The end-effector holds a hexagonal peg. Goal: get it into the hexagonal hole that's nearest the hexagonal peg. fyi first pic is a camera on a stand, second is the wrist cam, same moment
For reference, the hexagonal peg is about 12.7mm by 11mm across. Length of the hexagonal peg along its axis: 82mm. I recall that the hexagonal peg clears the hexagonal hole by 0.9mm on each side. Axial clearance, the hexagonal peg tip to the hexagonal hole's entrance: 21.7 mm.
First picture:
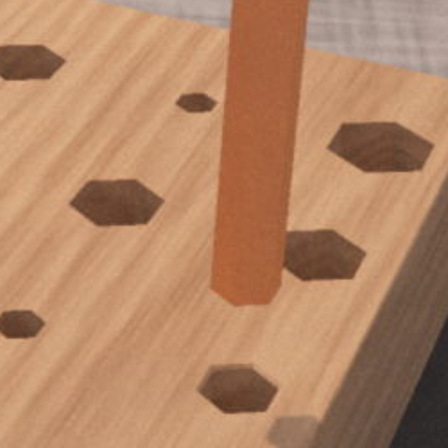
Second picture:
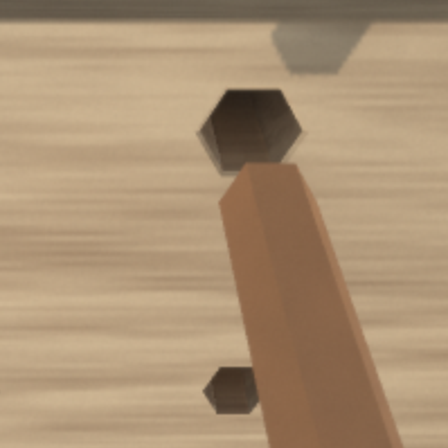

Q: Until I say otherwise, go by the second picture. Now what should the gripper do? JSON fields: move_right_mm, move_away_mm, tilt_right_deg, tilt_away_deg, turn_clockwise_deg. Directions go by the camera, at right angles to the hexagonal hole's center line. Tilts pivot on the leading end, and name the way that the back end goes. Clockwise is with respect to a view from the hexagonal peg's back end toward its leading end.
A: {"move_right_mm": 0.6, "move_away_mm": -0.4, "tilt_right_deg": 0, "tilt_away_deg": 0, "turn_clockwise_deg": 0}
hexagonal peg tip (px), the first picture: (245, 287)
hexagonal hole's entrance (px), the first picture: (239, 388)
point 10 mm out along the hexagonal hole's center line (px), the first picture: (243, 343)
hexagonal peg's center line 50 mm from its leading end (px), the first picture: (268, 33)
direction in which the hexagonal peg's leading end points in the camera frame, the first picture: [-0.04, 0.89, 0.46]
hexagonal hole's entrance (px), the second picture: (251, 132)
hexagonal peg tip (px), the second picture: (267, 202)
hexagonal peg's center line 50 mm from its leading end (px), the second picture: (331, 429)
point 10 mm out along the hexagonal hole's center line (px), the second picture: (260, 161)
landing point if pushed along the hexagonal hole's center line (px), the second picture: (248, 136)
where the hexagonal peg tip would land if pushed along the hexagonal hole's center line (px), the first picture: (237, 385)
